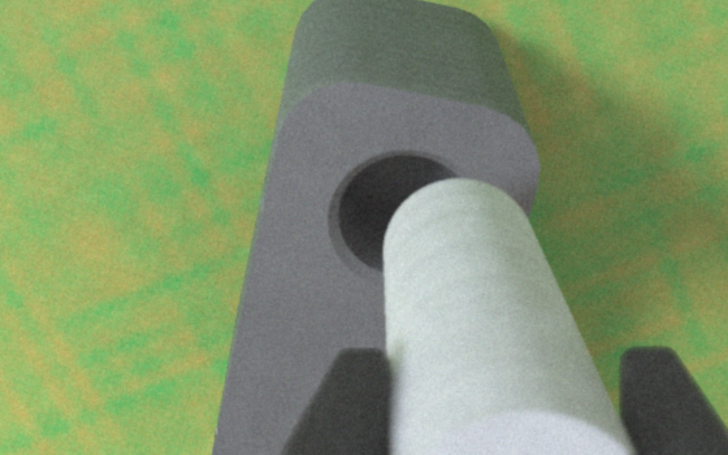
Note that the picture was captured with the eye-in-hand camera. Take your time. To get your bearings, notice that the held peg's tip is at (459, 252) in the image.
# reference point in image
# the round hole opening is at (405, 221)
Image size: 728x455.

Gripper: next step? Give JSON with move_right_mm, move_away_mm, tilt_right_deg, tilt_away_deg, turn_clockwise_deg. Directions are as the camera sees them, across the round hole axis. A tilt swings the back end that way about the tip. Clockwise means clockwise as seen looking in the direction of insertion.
{"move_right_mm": -6.0, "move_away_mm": 3.9, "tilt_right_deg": -1, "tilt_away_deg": 10, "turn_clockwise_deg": 0}
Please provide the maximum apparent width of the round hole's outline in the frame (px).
136
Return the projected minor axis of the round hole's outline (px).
120
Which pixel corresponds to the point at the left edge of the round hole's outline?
(338, 229)
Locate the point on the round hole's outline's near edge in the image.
(397, 160)
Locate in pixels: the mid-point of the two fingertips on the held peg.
(505, 398)
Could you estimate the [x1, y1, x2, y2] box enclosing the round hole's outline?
[338, 159, 473, 280]
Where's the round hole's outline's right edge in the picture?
(473, 213)
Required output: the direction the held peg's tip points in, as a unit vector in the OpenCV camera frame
[0.00, -0.17, 0.99]
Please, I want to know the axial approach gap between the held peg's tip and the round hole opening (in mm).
16.5
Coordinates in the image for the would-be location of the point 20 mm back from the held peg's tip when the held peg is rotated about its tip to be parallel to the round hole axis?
(476, 350)
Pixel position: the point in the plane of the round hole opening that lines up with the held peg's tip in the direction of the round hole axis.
(448, 189)
